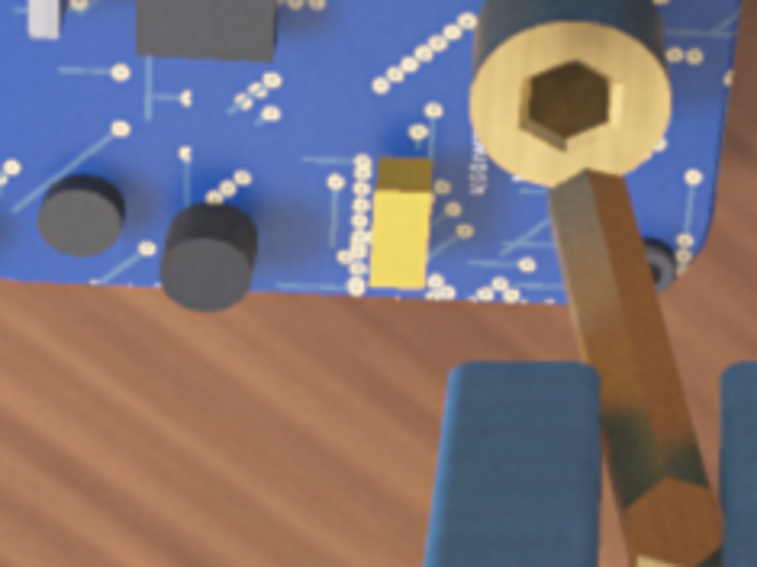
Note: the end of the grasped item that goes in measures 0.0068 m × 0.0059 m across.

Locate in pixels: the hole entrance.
(570, 106)

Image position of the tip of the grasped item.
(585, 194)

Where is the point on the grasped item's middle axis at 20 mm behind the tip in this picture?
(642, 416)

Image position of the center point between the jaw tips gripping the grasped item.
(660, 430)

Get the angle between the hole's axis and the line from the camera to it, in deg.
36.1

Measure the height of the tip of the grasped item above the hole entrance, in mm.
9.3

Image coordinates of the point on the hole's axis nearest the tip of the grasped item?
(572, 180)

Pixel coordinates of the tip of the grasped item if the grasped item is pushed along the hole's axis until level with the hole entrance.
(583, 119)

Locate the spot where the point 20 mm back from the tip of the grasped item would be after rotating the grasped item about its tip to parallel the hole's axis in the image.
(591, 382)

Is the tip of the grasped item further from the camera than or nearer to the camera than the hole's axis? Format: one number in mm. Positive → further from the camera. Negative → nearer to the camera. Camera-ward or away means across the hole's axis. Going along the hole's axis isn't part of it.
1.3

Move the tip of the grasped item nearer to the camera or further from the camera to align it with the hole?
nearer

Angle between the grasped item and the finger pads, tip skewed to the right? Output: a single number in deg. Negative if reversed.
-12.7

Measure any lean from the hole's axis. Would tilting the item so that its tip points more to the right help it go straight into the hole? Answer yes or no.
yes

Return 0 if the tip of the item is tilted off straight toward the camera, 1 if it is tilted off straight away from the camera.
0

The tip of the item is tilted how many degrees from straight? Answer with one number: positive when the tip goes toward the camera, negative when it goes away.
+11.0°

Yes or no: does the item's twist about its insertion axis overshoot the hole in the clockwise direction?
No

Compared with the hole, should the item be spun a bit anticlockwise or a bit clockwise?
clockwise
